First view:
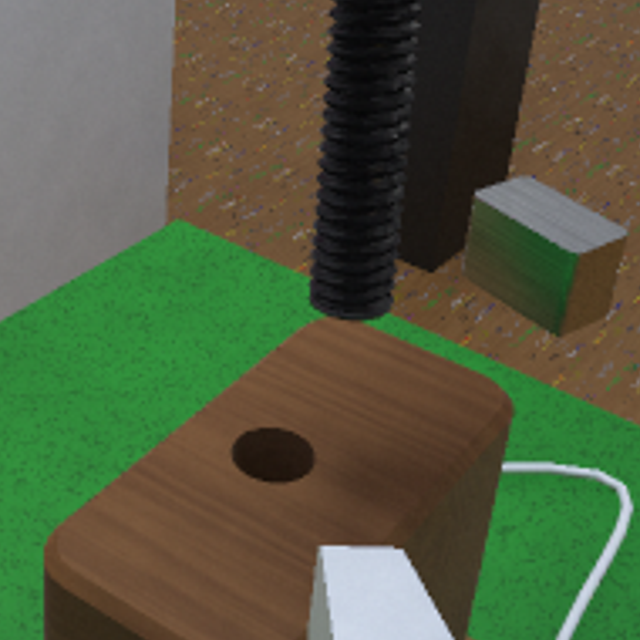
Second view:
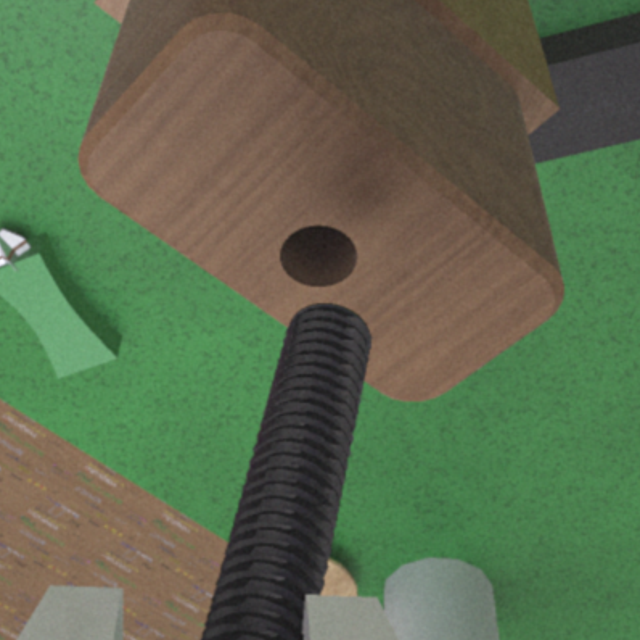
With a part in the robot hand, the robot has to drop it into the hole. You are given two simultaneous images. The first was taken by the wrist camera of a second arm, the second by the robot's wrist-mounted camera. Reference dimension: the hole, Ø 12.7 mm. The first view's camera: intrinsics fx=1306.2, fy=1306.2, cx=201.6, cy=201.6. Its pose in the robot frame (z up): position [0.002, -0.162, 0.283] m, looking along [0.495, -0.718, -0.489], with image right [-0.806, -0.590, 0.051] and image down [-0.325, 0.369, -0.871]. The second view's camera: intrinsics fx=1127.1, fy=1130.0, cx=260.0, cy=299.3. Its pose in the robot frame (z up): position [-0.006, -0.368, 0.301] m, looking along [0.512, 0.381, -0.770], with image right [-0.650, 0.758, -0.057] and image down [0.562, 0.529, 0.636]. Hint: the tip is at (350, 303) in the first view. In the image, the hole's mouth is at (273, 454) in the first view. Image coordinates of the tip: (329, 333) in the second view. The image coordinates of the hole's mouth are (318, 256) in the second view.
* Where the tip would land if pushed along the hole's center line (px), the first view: (330, 461)
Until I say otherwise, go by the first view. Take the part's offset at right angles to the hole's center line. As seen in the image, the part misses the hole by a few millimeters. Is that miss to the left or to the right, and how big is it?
To the right, 8.5 mm
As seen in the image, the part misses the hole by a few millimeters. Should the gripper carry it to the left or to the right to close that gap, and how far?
To the left, 8.5 mm
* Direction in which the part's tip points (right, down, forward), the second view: [0.20, -0.63, 0.75]
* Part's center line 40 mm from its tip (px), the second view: (274, 566)
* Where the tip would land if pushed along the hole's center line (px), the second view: (331, 215)
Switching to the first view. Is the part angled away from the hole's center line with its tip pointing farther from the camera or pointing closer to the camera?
Closer
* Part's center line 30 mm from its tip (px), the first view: (367, 95)
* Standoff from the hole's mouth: 28.2 mm
